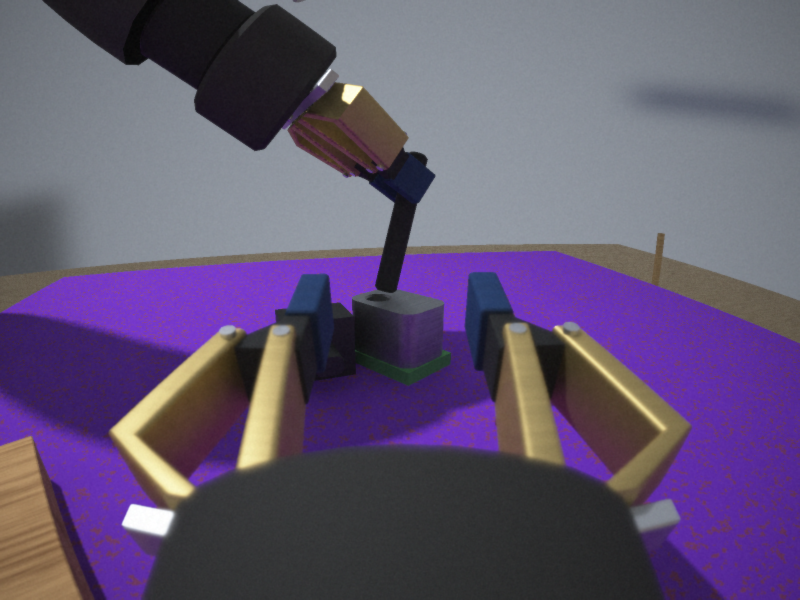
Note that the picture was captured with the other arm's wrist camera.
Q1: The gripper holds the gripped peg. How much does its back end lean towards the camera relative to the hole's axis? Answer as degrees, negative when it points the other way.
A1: -10.3

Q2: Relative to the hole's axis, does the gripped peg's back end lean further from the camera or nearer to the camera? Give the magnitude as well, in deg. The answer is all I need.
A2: Further, 10.3°
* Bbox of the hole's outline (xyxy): [366, 294, 390, 300]

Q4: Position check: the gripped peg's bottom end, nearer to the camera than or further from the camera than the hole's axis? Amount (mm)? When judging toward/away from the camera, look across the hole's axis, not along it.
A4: Hard to tell from this view: probably between 1 mm further and 11 mm further. I'd look again from closer, or from another side.
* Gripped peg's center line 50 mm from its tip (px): (402, 216)
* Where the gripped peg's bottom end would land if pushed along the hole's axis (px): (384, 296)
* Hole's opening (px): (378, 297)
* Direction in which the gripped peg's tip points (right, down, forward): [-0.23, 0.97, 0.10]
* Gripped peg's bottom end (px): (384, 291)
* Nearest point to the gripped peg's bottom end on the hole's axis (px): (378, 292)
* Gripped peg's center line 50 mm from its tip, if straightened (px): (385, 214)
